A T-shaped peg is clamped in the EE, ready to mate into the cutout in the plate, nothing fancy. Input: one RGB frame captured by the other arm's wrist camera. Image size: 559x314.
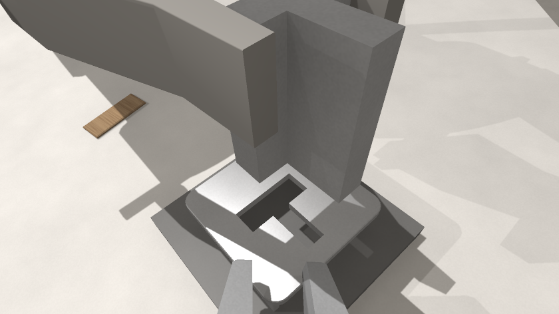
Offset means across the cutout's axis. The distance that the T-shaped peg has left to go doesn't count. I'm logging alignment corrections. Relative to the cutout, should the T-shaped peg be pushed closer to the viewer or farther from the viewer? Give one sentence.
It should be pushed farther from the viewer.
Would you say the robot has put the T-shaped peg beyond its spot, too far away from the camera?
No
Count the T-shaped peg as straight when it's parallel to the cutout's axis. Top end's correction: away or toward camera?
toward
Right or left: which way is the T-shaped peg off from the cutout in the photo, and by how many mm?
Right, 6.3 mm
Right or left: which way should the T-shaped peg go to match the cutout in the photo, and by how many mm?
Left, 6.3 mm
